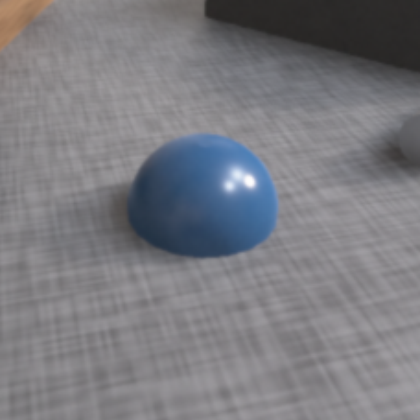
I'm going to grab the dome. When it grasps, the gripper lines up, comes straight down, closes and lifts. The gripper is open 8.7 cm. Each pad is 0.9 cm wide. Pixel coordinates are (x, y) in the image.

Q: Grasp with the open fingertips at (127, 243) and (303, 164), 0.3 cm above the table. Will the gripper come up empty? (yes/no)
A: no
